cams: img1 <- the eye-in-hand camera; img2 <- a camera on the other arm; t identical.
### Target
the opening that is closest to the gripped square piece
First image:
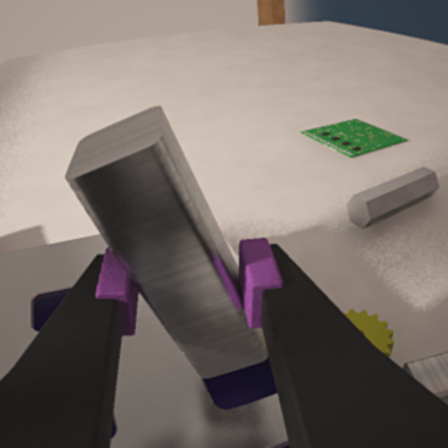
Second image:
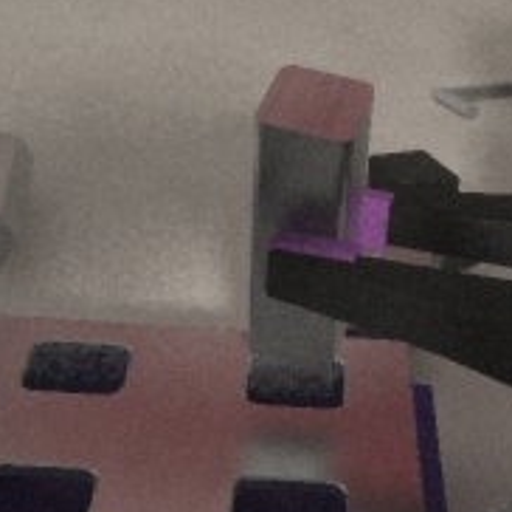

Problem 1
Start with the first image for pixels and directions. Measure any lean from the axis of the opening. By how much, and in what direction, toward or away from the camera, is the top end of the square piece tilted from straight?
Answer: 6.2° toward the camera
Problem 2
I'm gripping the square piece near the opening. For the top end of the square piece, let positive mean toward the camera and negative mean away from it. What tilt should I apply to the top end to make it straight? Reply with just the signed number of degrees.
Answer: -6.2
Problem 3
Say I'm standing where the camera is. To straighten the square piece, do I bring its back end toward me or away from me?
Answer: Away
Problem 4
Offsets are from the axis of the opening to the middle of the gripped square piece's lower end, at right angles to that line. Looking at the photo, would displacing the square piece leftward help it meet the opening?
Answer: No
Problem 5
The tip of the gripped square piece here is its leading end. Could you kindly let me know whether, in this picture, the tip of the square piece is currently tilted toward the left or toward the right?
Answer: The tip is tilted toward the right.
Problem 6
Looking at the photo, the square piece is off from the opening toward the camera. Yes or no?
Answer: Yes
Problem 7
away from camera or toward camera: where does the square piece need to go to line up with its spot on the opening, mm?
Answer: away from camera, 1 mm
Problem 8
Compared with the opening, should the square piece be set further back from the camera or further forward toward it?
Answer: Further back
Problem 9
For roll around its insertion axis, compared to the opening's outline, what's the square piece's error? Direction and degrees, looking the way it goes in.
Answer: Clockwise 14.7°
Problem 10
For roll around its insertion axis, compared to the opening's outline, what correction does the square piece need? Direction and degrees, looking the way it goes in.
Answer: Counterclockwise 14.7°
